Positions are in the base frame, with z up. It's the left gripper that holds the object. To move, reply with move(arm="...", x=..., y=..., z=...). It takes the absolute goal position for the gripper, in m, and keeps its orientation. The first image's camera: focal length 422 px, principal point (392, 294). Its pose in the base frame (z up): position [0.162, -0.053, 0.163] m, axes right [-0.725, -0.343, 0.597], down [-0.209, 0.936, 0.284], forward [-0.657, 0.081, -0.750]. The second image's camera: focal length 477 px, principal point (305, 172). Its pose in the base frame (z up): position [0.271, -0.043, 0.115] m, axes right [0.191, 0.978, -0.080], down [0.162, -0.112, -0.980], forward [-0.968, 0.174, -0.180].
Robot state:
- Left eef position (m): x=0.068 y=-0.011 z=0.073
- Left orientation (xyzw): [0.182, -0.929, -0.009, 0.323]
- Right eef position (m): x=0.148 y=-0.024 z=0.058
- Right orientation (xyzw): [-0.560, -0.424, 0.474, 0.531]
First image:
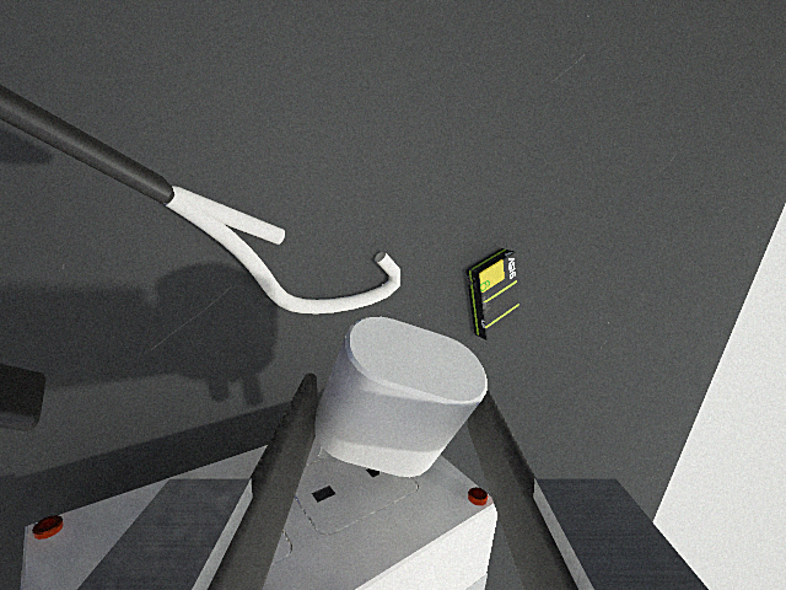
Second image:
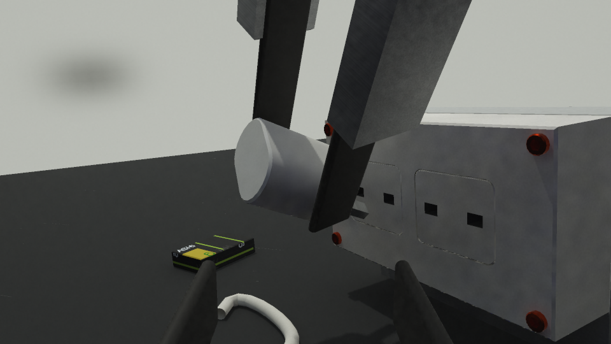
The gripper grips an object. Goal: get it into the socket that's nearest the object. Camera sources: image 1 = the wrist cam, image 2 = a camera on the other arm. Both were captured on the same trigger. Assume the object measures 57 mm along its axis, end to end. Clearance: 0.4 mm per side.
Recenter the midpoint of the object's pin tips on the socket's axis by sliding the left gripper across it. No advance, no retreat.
move(arm="left", x=0.069, y=-0.011, z=0.071)
